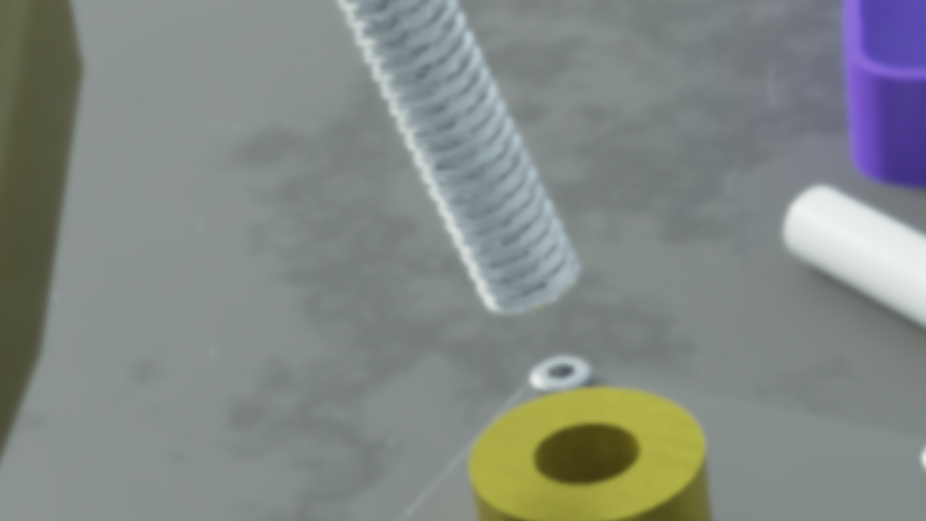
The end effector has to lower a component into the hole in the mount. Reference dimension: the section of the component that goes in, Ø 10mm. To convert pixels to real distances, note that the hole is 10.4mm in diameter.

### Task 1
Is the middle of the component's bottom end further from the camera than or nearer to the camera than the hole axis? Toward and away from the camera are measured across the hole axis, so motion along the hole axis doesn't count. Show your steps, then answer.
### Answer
Tip at (534, 285), hole at (586, 453)
Gap along the axis ≈ 13.2 mm
Pushed straight in, it lands at (549, 400)
Its miss has a component of 57.6 px further from the camera
Scale that way ≈ 5.79 px/mm
Offset = 57.6 / 5.79 = 9.9 mm
So: Further
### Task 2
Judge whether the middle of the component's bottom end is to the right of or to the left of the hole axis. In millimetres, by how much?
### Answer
Left, 2.9 mm
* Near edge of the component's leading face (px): (536, 311)
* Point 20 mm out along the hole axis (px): (563, 273)
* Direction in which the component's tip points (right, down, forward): [0.38, 0.82, 0.43]
